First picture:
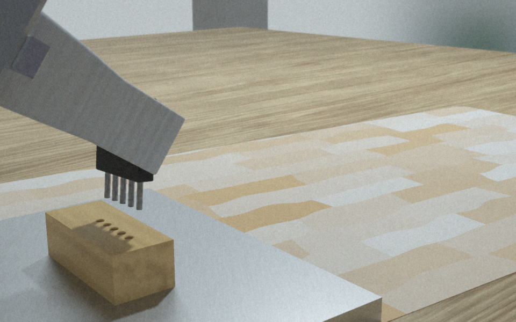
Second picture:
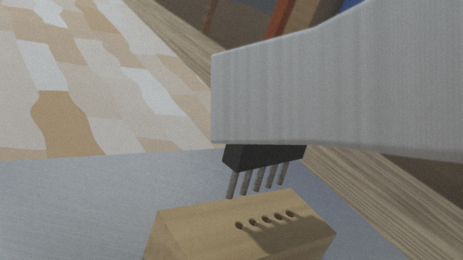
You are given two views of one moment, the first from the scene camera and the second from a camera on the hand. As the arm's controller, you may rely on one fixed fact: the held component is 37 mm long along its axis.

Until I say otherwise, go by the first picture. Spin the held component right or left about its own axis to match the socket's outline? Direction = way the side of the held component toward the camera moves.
Left
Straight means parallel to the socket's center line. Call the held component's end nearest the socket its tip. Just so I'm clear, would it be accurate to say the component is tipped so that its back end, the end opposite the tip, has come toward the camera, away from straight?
No
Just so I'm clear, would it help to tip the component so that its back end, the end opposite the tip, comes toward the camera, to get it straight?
Yes
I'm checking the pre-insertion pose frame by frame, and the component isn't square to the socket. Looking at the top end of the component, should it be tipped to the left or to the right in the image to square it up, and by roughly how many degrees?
To the left, about 5°
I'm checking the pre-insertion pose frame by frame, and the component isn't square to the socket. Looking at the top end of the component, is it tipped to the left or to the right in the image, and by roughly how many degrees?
To the right, about 5°
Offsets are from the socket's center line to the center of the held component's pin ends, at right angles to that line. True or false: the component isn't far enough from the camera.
False
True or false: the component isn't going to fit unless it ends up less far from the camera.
True
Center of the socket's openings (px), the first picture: (113, 228)
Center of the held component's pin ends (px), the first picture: (122, 203)
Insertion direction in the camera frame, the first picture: [0.00, 0.96, 0.27]
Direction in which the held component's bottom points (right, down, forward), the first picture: [-0.06, 0.99, 0.16]
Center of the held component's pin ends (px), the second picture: (255, 190)
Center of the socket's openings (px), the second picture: (266, 219)
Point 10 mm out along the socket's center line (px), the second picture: (279, 192)
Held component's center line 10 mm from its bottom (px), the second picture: (264, 159)
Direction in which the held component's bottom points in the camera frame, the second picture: [-0.23, 0.90, 0.38]
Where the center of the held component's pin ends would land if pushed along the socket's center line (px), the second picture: (247, 208)
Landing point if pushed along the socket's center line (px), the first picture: (123, 222)
